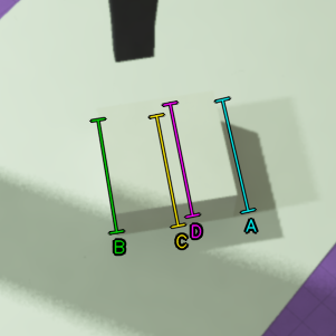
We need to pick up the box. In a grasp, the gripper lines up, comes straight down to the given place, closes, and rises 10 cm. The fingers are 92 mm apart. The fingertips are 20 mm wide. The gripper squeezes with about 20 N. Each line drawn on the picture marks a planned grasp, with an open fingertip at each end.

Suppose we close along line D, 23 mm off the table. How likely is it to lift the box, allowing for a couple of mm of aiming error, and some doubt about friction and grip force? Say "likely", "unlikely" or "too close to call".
likely
